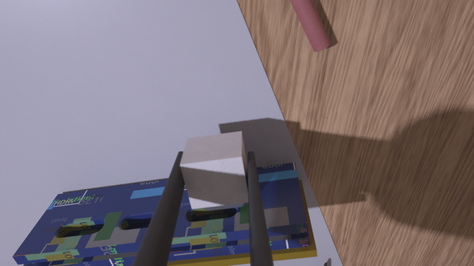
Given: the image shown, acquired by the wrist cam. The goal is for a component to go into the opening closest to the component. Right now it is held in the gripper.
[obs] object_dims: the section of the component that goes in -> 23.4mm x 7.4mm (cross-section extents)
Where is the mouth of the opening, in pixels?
(211,211)
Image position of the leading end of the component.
(224,204)
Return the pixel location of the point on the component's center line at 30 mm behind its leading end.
(214,155)
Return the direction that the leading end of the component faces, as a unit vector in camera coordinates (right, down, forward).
[0.15, 0.88, 0.45]
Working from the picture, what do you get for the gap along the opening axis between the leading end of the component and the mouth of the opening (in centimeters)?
0.2 cm
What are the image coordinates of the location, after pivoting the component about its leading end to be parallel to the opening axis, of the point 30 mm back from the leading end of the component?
(212,157)
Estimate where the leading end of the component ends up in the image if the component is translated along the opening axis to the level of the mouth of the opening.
(225,207)
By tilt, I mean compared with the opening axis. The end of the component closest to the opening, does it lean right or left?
It leans left.
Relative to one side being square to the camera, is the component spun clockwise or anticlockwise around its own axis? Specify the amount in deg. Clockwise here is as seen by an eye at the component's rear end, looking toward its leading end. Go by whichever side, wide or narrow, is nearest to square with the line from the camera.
clockwise, 9.9°
